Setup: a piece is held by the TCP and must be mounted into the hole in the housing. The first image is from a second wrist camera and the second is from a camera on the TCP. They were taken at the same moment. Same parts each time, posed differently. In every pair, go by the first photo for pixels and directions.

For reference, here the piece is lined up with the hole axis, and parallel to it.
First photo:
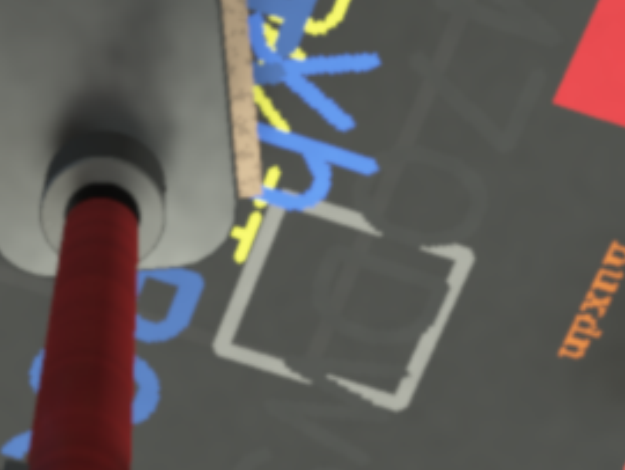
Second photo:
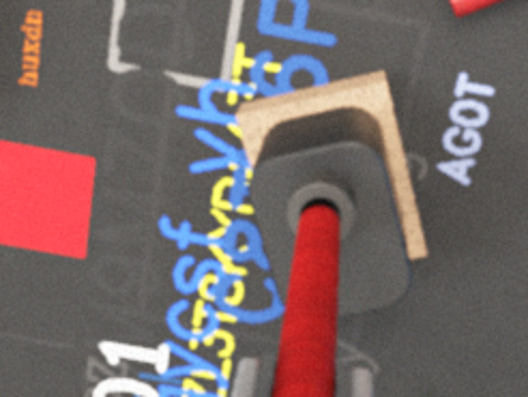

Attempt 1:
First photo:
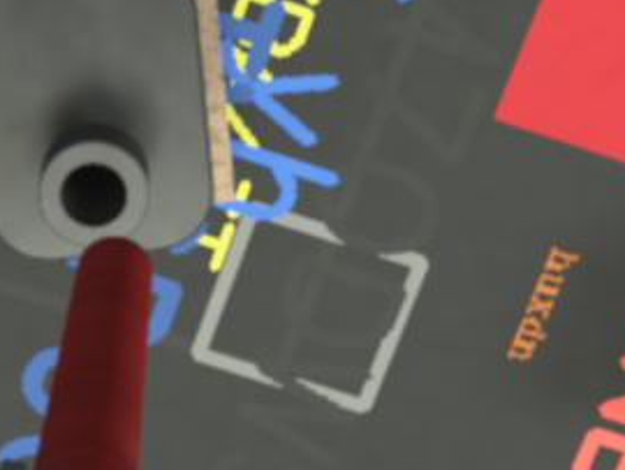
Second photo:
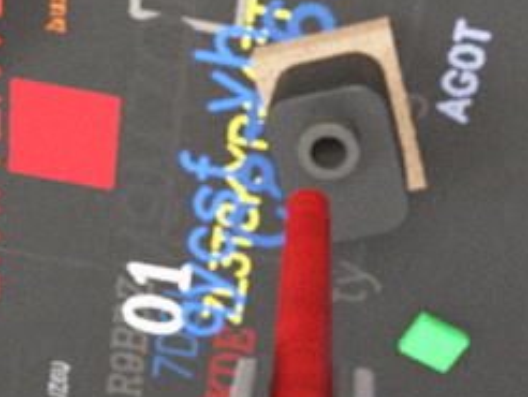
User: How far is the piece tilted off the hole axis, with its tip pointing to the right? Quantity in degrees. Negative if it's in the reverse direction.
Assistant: 3

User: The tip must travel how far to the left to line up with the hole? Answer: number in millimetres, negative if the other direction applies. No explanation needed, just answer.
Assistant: 3.8

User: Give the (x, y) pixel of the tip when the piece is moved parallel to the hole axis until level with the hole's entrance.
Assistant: [117, 197]

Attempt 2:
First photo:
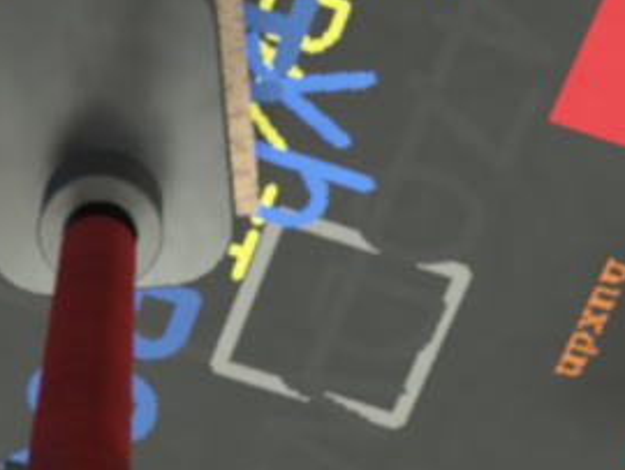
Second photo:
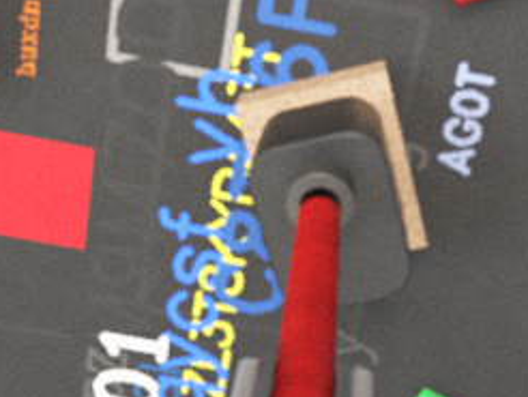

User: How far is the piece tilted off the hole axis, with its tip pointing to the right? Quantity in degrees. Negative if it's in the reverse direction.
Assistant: 0

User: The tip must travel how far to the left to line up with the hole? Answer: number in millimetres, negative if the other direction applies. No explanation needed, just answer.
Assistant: -0.1

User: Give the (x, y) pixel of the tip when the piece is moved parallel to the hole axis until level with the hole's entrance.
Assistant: [99, 235]
